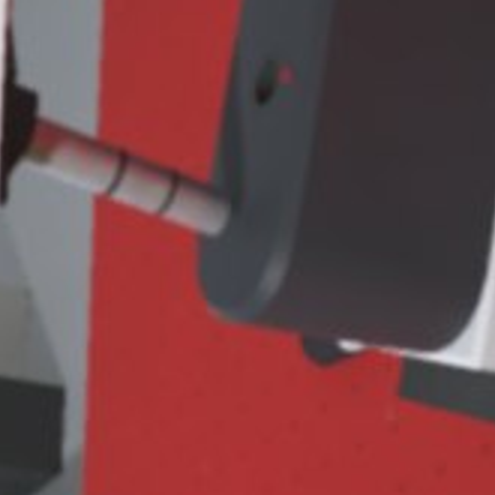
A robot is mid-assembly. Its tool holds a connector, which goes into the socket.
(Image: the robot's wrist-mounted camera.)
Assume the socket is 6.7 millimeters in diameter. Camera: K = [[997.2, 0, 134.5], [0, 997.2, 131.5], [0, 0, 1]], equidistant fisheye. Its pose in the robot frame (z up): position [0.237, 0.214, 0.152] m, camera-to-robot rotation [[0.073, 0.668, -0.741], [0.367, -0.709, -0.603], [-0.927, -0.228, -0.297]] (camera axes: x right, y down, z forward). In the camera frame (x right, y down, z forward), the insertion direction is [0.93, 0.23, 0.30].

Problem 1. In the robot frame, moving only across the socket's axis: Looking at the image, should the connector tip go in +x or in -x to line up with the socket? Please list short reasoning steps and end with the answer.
Move down in the image ≈ -18.8 mm, along [0.62, -0.78, 0.00]
Move away from the camera ≈ 1.2 mm, along [-0.78, -0.62, 0.00]
x: -18.8 × 0.62 + 1.2 × -0.78 = -12.6 mm
Final answer: -x

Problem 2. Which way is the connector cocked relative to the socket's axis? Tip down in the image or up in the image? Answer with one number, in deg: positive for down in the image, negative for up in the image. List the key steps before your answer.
Tip at (224, 214)
30 mm back along its center line: (19, 135)
If it were straight, that would be at (8, 166)
The difference has a component of 33.1 px up in the image
At about 8.03 px/mm, that's 33.1 / 8.03 = 4.1 mm
Its back end leans asin(4.1 / 30) = 8° that way, so its tip points down in the image
Final answer: 8

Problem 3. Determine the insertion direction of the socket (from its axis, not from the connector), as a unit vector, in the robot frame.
[0.00, 0.00, -1.00]

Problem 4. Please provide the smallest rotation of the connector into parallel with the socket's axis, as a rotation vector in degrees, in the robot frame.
[7, 3, 0]
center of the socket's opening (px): (266, 81)
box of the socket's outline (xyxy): [255, 57, 278, 105]
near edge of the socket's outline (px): (277, 82)
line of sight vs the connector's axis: 64 degrees
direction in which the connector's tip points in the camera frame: [0.88, 0.36, 0.33]
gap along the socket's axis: 1.8 mm
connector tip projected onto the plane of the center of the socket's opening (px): (236, 217)
